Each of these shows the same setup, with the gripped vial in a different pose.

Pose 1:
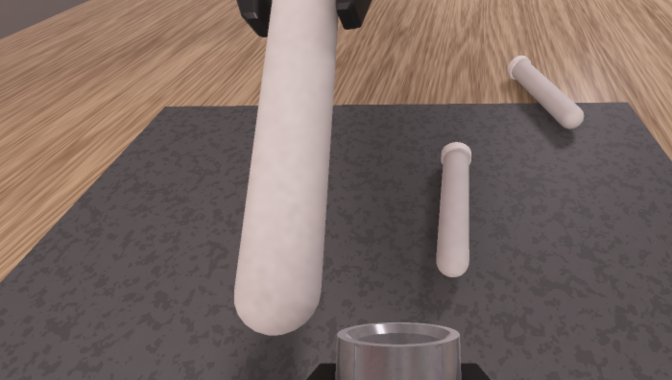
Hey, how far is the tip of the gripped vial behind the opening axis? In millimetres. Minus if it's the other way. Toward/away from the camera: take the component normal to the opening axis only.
-3.5
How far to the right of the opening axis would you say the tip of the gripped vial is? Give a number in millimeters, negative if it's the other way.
-26.7
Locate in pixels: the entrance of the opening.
[398, 332]
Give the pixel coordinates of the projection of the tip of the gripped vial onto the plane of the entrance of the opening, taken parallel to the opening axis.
[274, 339]

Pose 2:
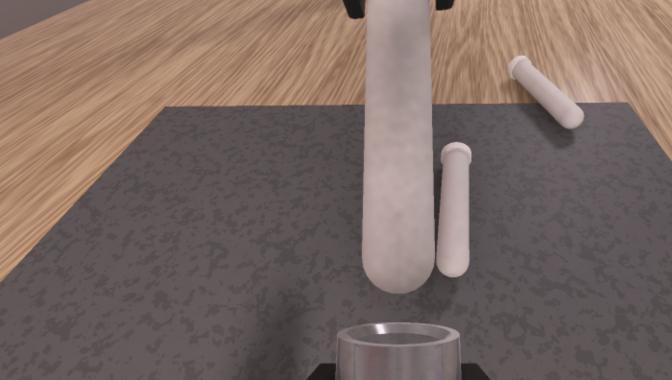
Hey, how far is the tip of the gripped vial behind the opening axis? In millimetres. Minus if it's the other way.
0.0
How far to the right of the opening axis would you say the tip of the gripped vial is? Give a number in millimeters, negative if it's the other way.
0.0
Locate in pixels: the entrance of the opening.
[398, 332]
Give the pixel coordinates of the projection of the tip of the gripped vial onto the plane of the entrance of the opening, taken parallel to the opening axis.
[398, 332]

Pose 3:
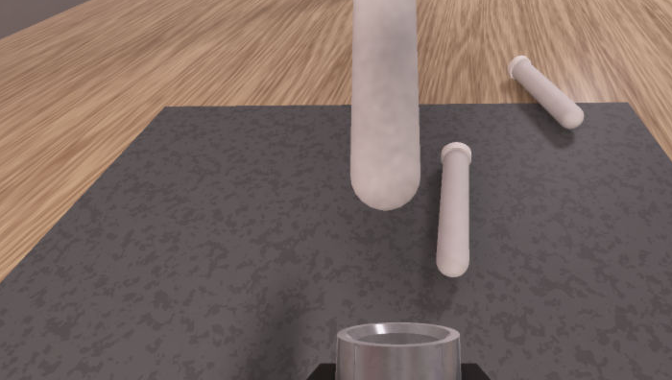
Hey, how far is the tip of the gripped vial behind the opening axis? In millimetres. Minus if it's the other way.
-0.5
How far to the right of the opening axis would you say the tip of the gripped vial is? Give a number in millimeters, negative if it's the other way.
-3.1
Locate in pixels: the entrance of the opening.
[398, 332]
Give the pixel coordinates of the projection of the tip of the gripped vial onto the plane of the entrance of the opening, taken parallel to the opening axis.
[384, 332]

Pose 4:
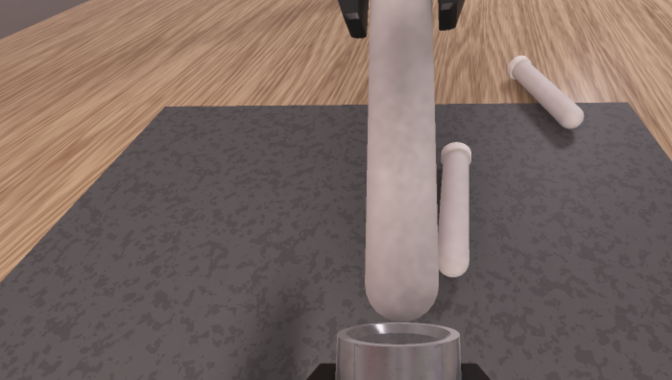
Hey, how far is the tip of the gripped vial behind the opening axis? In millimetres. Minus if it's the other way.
+0.2
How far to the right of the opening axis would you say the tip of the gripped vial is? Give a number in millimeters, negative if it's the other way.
+0.8
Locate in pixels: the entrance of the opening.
[398, 332]
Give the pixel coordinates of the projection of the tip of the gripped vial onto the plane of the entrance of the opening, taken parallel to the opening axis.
[401, 332]

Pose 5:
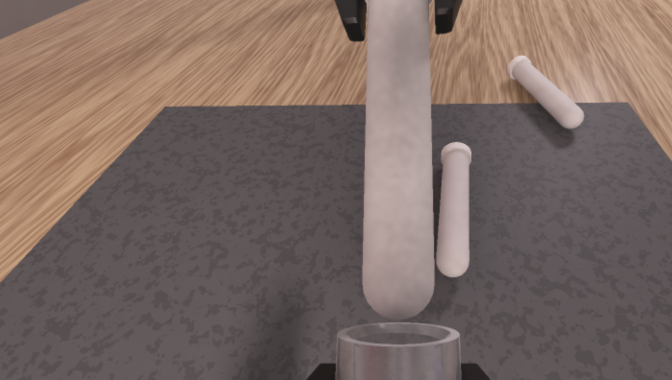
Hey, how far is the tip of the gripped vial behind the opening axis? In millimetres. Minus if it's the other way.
+2.0
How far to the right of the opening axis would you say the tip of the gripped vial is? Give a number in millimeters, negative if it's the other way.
0.0
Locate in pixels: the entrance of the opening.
[398, 332]
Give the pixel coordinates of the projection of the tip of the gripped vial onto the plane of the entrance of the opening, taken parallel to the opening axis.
[398, 330]
